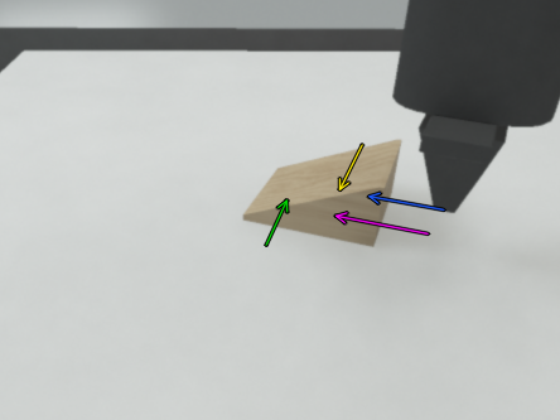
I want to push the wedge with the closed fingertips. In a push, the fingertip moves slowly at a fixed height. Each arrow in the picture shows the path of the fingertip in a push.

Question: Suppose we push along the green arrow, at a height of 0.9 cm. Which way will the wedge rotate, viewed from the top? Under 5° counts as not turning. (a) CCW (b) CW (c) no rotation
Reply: b
